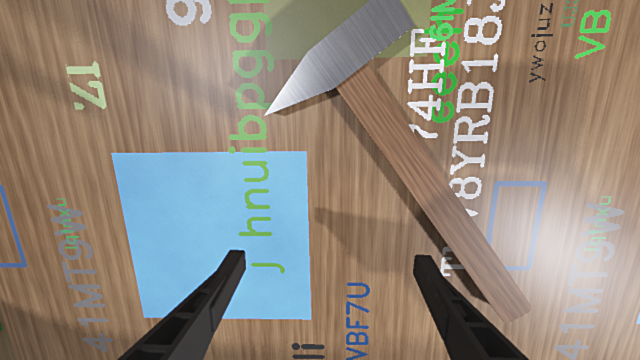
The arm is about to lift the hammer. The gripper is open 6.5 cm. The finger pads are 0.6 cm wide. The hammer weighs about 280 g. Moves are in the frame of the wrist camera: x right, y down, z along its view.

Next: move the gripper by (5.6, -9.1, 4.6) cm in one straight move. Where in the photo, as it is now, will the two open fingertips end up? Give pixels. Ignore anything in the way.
(370, 69) and (493, 70)

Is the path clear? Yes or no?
No
